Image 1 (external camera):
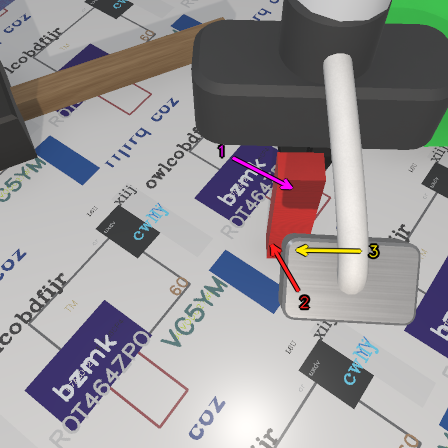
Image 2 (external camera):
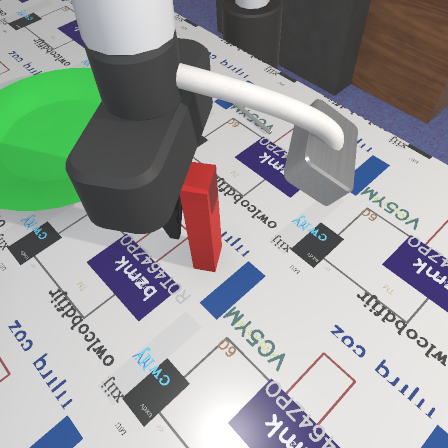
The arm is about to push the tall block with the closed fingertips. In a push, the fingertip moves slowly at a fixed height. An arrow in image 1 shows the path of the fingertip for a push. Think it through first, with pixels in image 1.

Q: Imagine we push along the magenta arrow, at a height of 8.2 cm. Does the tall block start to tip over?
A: Center of mass: [291, 211]
Path: [233, 158] to [290, 187]
The push is 8.2 cm up, and the edge of the base is 1.6 cm past the center of mass.
Tipping takes table friction over about 0.2, and most tables have more.
Answer: Yes
